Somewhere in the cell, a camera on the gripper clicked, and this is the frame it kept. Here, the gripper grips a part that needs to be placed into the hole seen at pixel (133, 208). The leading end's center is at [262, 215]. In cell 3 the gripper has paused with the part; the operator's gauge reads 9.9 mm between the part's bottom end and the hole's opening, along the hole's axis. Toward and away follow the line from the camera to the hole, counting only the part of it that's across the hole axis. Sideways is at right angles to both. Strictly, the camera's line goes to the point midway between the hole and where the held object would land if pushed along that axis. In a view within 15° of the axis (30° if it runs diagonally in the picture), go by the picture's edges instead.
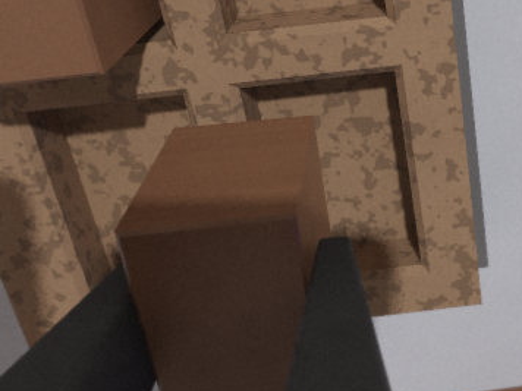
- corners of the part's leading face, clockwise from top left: [178, 129], [310, 117], [337, 292], [218, 305]
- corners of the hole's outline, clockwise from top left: [22, 115], [181, 97], [232, 290], [91, 307]
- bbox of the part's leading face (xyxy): [178, 117, 337, 305]
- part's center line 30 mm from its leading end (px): [235, 322]
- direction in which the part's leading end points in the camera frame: [-0.11, -0.43, 0.90]
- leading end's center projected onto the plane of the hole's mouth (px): [271, 188]
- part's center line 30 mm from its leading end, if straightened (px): [227, 325]
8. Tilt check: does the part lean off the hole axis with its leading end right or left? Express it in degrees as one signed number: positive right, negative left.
-1
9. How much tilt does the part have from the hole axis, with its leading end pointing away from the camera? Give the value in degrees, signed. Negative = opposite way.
+2
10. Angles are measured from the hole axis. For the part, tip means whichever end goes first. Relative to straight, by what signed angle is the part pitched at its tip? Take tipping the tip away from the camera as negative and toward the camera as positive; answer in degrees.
-2°
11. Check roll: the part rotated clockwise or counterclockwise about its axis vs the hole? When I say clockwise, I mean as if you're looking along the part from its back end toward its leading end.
clockwise
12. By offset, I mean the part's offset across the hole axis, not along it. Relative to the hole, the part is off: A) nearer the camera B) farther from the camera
A
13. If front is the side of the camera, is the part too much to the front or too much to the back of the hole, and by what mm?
Too much to the front, 14 mm.
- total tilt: 2°
